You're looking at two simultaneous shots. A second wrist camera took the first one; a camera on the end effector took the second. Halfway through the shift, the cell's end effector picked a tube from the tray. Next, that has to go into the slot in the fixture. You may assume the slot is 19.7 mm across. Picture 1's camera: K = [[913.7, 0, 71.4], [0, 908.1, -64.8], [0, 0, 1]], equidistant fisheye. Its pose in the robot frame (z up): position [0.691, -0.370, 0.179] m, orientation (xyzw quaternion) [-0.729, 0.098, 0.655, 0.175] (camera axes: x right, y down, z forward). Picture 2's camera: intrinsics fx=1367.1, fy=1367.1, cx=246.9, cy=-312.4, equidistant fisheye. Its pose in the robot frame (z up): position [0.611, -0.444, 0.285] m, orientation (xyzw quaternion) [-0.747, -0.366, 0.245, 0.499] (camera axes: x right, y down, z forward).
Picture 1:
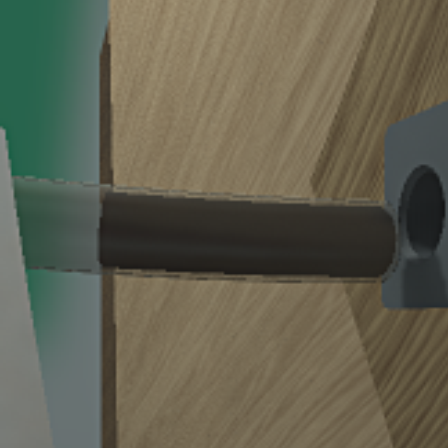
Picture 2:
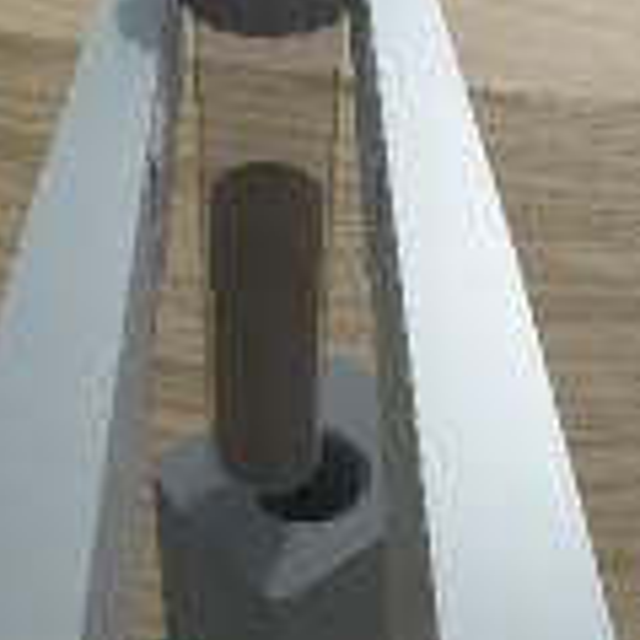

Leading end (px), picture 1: (384, 241)
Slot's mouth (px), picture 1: (420, 214)
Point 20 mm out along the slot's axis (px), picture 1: (340, 211)
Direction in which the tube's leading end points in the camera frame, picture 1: [0.99, 0.12, 0.09]
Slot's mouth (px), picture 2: (306, 475)
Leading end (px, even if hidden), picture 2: (264, 455)
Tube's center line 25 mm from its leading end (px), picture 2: (264, 368)
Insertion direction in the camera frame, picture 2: [0.00, 0.92, 0.38]
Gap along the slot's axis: 6.8 mm
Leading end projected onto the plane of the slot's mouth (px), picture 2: (263, 476)
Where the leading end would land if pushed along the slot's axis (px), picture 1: (410, 242)
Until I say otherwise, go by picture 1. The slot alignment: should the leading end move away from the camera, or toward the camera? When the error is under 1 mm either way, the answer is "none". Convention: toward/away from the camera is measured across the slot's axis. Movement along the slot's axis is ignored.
Toward
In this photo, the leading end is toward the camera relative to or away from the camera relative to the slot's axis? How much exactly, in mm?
3.7 mm away
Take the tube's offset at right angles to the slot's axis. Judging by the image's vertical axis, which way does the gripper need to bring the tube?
Up
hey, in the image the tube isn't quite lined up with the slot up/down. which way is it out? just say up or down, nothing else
down
